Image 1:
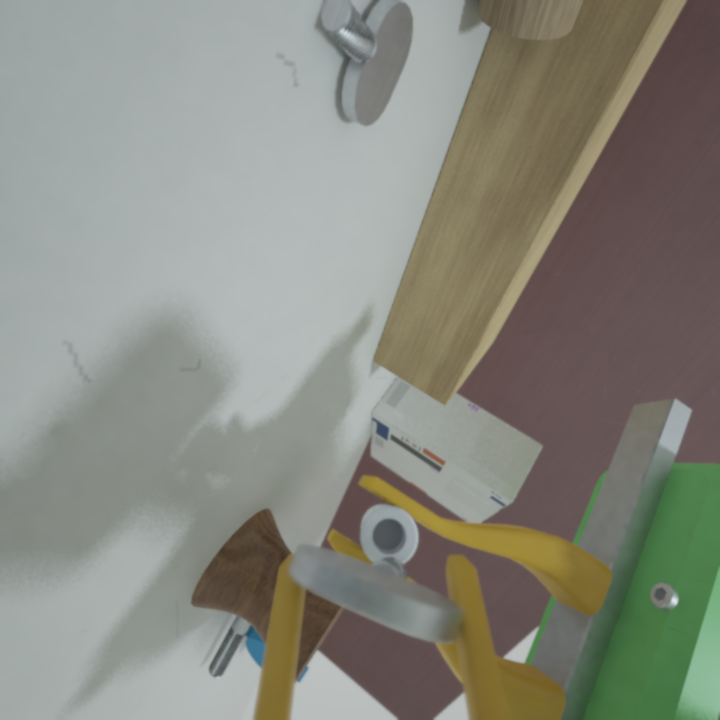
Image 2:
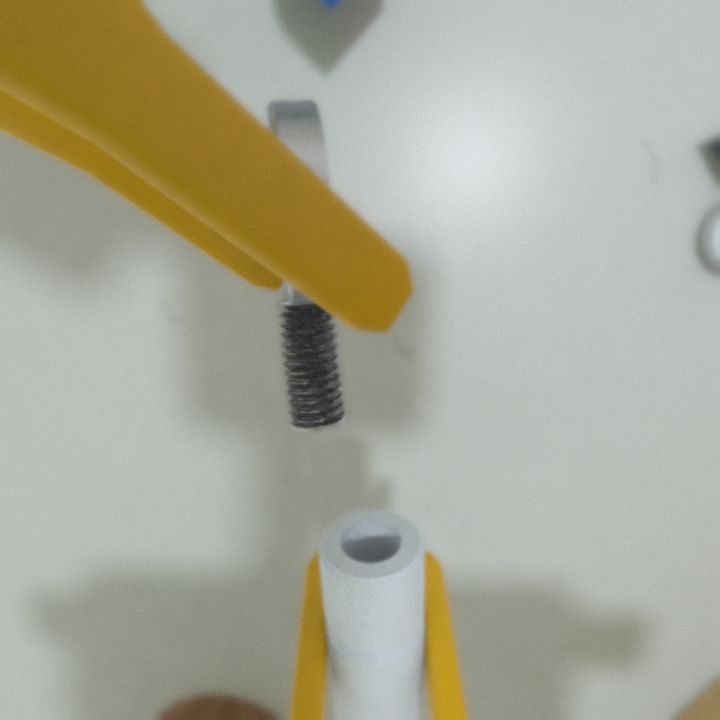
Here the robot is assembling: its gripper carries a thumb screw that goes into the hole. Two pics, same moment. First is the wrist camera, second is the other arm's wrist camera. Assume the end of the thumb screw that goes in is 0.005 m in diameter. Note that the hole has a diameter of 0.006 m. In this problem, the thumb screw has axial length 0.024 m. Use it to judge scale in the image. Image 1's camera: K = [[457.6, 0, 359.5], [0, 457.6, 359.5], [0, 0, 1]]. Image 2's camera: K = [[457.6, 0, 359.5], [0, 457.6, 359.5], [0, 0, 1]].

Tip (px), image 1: (390, 575)
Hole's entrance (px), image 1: (389, 536)
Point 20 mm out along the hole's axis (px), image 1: (397, 547)
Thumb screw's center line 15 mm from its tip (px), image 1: (376, 587)
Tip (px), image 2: (317, 423)
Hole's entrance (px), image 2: (371, 540)
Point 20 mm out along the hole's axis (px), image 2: (361, 346)
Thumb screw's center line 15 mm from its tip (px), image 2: (299, 241)
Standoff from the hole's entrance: 14 mm
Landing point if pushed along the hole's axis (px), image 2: (329, 553)
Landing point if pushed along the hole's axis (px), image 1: (386, 562)
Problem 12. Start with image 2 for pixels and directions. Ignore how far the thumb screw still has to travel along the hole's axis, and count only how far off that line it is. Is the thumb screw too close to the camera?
Yes.
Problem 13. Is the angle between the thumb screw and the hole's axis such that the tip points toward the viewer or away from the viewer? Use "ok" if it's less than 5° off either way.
Toward
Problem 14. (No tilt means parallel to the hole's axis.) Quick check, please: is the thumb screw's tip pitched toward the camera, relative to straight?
Yes
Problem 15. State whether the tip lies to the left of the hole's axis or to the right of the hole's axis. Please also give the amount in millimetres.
4 mm left
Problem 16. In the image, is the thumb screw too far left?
Yes
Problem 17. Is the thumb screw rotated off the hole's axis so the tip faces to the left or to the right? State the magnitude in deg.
1° right
